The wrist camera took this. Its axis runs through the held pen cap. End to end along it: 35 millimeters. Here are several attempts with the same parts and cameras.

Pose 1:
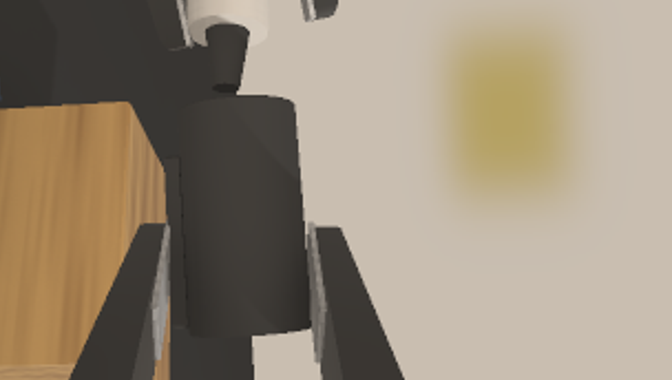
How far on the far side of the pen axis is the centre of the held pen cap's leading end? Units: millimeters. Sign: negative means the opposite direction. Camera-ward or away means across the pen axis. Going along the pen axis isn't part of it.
0.0
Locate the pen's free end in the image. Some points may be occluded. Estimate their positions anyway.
[226, 88]
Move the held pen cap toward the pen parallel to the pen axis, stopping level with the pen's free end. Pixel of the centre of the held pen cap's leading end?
[236, 88]
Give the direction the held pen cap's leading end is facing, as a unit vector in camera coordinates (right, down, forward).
[-0.07, -0.99, 0.16]

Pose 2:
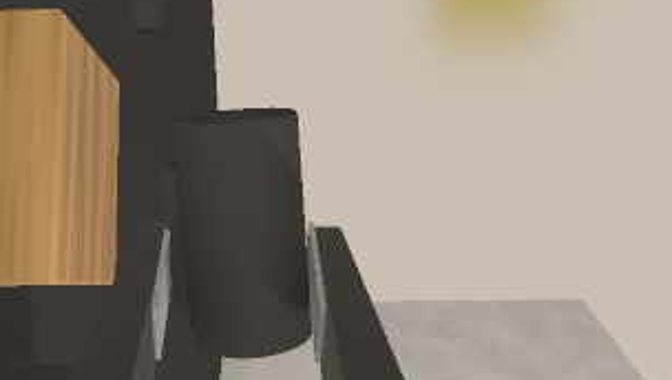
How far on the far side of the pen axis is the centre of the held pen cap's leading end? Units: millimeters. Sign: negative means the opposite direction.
0.7
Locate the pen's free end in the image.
[147, 31]
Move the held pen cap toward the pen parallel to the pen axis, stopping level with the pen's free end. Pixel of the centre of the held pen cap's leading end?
[237, 36]
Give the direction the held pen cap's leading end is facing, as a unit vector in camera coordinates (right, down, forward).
[-0.08, -0.99, -0.15]

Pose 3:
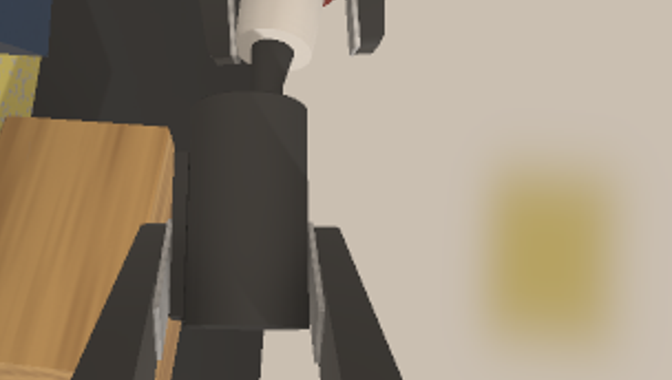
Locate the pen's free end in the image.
[263, 101]
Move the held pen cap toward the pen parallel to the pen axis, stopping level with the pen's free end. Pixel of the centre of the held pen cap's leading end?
[251, 99]
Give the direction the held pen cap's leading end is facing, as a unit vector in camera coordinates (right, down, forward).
[0.02, -0.96, 0.27]

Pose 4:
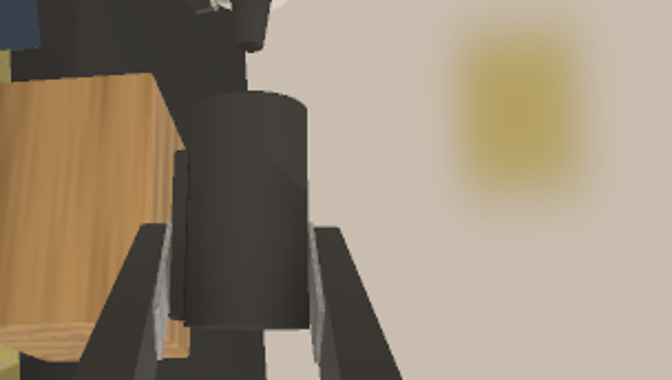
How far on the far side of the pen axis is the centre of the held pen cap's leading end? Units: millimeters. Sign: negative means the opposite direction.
0.0
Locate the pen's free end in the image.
[250, 47]
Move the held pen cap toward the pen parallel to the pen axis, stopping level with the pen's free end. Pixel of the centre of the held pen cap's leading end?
[250, 47]
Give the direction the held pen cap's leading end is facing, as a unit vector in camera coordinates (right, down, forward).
[0.02, -0.96, 0.27]

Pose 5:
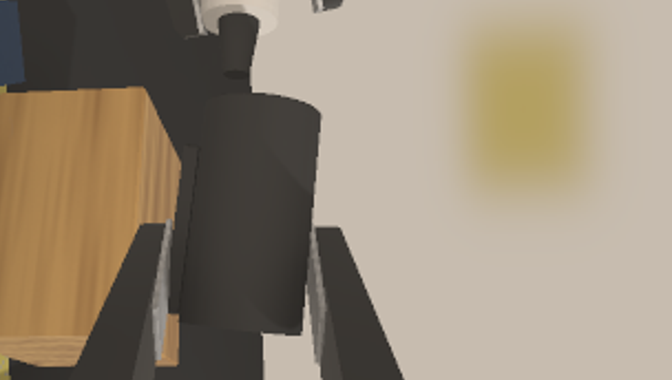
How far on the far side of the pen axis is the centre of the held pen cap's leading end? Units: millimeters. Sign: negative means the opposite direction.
-3.7
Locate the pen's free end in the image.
[236, 74]
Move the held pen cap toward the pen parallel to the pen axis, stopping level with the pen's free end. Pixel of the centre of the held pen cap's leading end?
[264, 67]
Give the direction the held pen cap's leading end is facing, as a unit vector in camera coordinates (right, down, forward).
[0.11, -0.97, 0.21]

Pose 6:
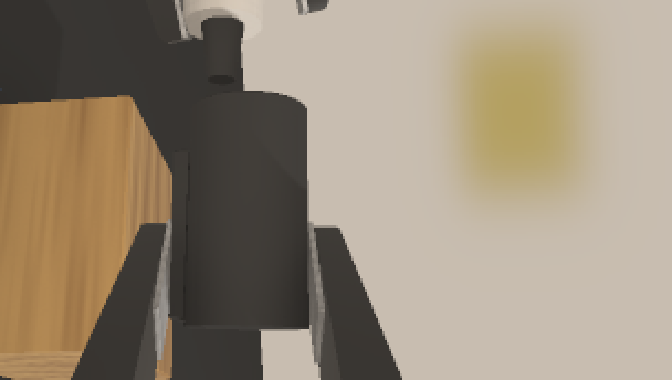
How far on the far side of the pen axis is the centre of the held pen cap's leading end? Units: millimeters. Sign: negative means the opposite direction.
-0.1
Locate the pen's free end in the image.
[221, 79]
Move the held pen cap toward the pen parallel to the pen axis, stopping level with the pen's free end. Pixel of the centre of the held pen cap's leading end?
[249, 80]
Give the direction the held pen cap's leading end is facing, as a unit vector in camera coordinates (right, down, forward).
[0.02, -0.96, 0.27]

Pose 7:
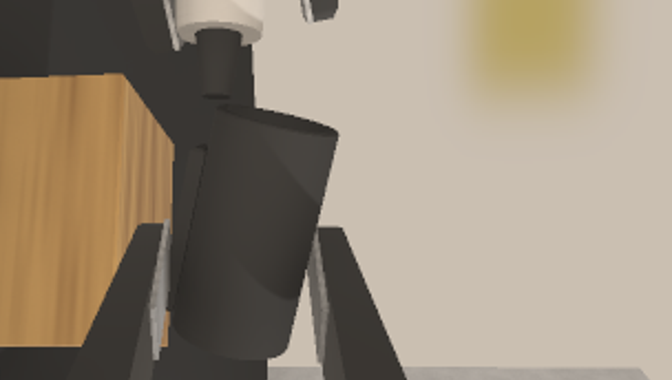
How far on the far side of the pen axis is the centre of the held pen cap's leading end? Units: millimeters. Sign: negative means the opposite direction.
-1.4
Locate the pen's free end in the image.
[216, 96]
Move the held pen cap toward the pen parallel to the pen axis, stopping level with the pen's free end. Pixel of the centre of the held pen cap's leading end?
[278, 96]
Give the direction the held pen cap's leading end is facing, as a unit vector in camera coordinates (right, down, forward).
[0.21, -0.96, -0.18]
